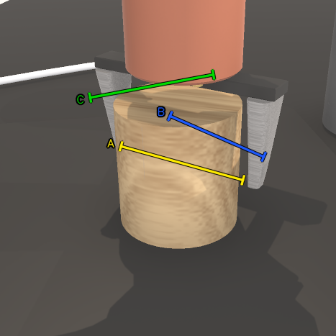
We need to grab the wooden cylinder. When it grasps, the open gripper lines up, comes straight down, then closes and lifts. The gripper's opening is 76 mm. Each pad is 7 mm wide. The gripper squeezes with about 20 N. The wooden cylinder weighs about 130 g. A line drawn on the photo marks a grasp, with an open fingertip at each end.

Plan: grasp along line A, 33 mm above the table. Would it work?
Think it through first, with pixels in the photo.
Open fingertips: (121, 146) and (242, 180)
Way in: clear.
The fingers overlap it by 34 mm from their tips.
Width at the pads: 64 mm
Once gripped, the pads press on it head-on.
Weight: about 130 g
Center of mass: (178, 161), 2 mm horizontally from the middle of where it's gripped
The pads can hold that.
Answer: Yes.
